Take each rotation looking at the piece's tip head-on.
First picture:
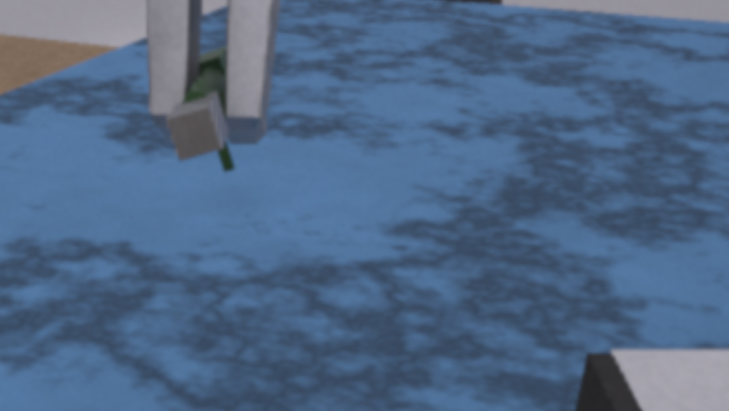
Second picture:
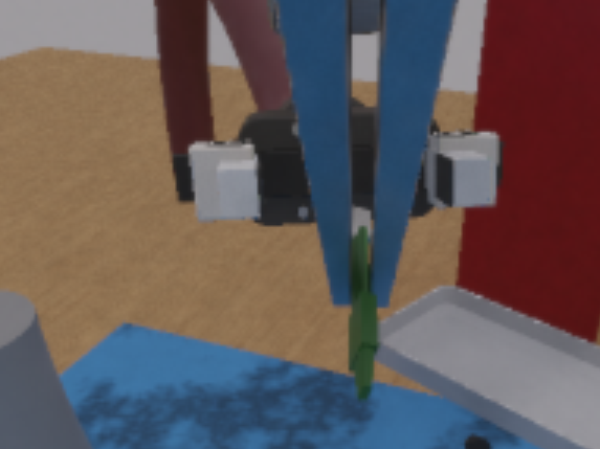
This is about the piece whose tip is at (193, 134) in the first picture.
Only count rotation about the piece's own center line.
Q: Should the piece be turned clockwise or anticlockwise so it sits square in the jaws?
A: Clockwise
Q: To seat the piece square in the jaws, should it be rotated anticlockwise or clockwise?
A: Clockwise
